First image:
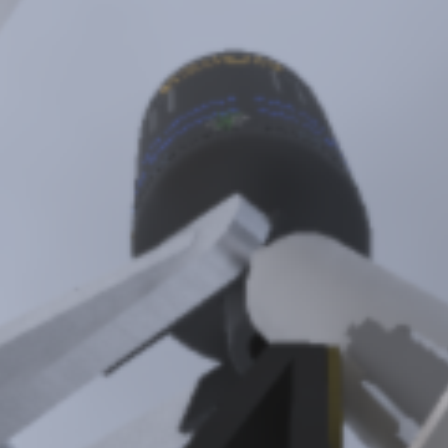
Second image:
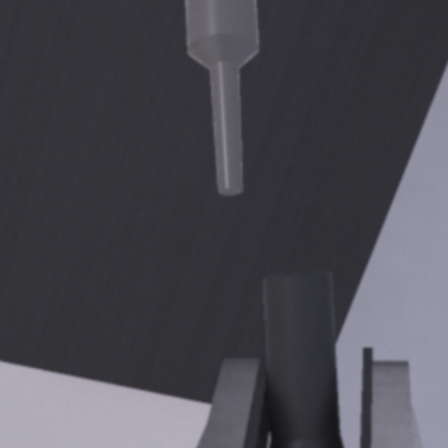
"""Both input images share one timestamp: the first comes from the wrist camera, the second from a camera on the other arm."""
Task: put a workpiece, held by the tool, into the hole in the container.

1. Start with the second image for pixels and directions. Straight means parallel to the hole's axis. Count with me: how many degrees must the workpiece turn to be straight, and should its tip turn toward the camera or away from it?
11 degrees, away from the camera.
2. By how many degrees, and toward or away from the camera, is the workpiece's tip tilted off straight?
11 degrees, toward the camera.
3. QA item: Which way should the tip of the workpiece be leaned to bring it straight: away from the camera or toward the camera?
The tip should be leaned 11° away from the camera.
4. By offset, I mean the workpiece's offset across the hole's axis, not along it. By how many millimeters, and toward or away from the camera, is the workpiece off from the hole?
10.4 mm away from the camera.
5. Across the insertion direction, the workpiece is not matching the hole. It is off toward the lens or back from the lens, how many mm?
Back from the lens, 10.4 mm.
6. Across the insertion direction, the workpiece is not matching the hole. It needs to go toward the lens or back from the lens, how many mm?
Toward the lens, 10.4 mm.
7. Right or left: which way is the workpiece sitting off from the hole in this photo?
left
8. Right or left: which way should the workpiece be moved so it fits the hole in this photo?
right
